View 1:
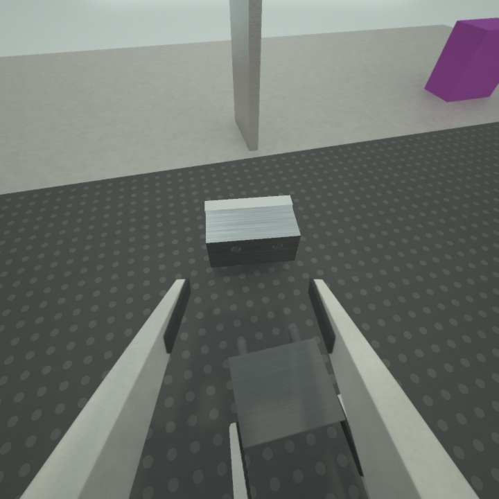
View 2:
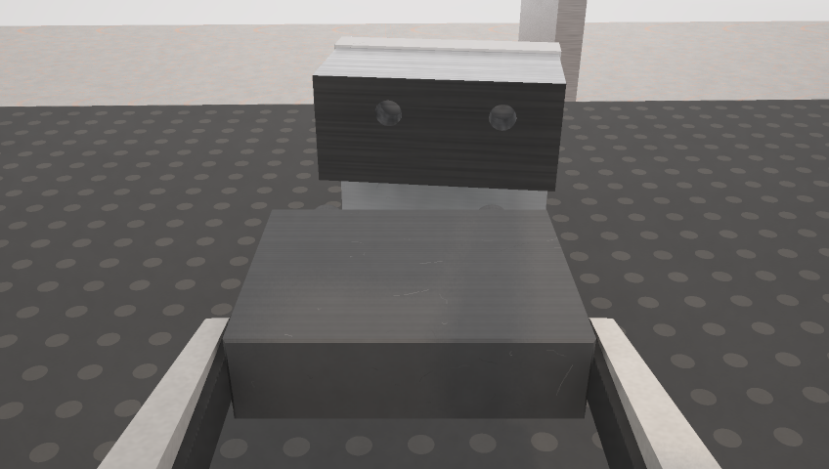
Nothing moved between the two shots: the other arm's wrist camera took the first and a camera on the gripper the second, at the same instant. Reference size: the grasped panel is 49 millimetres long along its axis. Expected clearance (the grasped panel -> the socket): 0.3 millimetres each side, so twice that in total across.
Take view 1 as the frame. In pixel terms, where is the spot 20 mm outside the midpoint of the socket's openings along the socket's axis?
(260, 269)
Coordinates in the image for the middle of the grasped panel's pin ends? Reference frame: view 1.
(267, 334)
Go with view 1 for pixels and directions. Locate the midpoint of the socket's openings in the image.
(256, 247)
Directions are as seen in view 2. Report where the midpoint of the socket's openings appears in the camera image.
(444, 115)
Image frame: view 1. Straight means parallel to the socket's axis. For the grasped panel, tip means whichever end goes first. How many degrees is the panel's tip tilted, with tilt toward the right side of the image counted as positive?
-7°
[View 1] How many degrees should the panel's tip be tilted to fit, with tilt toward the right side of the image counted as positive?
7°
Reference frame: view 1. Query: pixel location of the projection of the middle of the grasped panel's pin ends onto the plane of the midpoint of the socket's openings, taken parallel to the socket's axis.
(254, 246)
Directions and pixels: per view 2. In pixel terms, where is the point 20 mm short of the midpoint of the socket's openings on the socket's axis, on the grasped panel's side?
(439, 140)
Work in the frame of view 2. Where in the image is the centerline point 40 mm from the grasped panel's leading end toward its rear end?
(409, 340)
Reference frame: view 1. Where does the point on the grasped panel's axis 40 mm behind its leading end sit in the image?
(287, 412)
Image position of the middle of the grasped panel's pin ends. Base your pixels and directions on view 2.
(409, 219)
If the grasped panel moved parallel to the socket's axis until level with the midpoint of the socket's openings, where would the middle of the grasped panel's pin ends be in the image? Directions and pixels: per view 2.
(438, 111)
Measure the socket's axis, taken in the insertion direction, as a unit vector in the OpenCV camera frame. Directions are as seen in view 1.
[-0.10, -0.78, 0.61]
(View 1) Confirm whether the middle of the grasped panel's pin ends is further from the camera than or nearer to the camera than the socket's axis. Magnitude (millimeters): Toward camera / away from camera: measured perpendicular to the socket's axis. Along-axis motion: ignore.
nearer, 1 mm
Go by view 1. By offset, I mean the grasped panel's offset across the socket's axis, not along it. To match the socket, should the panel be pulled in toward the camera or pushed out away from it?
Pushed out
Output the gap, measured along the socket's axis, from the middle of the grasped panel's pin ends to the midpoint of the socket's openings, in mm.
67 mm
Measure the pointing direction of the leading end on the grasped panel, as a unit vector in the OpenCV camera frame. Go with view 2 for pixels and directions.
[0.00, -0.47, 0.88]
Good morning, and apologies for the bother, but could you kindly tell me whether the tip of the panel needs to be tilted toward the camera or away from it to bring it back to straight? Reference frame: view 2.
Toward
